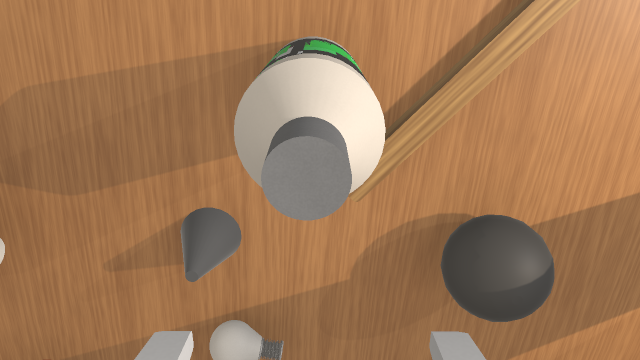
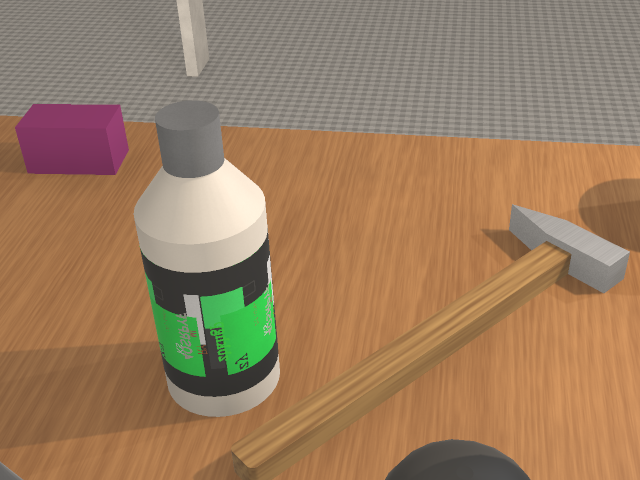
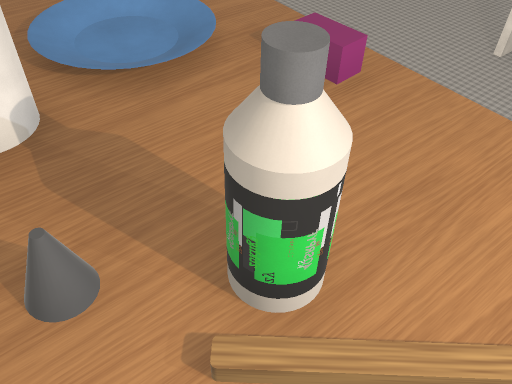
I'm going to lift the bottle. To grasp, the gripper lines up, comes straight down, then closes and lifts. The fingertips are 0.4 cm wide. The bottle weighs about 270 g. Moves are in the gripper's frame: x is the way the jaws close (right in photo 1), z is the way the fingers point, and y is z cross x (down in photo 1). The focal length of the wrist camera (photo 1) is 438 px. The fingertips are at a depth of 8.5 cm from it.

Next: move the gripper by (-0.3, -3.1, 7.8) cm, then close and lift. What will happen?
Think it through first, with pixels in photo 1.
Open fingertips: (236, 96) and (374, 96)
Their height above the table: 13.8 cm
Way in: clear.
Between the pads: nothing. They close 0.5 cm to the side of it.
Answer: The fingers miss it, and close on air.

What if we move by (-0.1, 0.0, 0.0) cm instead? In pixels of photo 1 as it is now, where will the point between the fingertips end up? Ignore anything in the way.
(305, 339)

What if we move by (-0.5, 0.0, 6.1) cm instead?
(298, 203)

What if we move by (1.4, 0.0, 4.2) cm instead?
(363, 232)

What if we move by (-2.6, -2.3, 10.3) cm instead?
(249, 103)

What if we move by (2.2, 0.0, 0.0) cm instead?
(425, 338)

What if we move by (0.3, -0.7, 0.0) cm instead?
(325, 307)
